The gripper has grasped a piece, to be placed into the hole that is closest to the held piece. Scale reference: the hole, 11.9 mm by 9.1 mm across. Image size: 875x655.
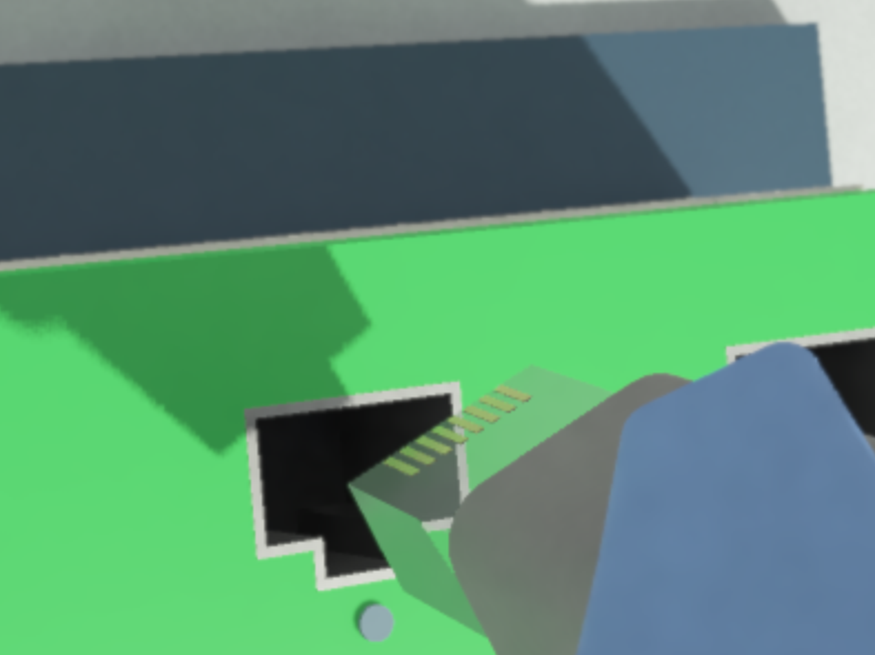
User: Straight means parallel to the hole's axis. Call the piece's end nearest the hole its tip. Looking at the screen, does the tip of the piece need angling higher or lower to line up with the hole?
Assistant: Lower
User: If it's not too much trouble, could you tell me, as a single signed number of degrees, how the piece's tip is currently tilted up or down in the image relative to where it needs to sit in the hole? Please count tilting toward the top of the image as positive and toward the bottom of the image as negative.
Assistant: +9°
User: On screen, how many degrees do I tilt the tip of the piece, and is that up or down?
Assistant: 9°, down
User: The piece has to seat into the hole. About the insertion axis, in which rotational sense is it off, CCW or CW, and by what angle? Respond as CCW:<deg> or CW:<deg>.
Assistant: CCW:26
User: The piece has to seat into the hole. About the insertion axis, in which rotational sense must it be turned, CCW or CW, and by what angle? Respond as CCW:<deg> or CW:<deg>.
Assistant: CW:26
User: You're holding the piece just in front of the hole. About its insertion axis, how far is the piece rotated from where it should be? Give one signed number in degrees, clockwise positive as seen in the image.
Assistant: -26°
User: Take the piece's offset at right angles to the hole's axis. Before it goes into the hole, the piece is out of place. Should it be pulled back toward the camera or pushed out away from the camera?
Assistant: Pulled back
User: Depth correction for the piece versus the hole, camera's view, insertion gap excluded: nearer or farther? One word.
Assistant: nearer
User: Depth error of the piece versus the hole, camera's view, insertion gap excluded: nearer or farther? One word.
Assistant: farther
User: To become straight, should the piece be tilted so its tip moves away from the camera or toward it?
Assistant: It should be tilted so its tip moves toward the camera.
